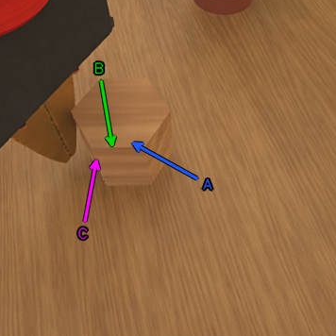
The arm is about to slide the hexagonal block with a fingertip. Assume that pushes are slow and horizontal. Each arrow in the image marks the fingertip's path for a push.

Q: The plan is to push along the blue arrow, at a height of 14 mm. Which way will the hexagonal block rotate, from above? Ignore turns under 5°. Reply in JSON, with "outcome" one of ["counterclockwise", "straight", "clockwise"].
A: {"outcome": "straight"}
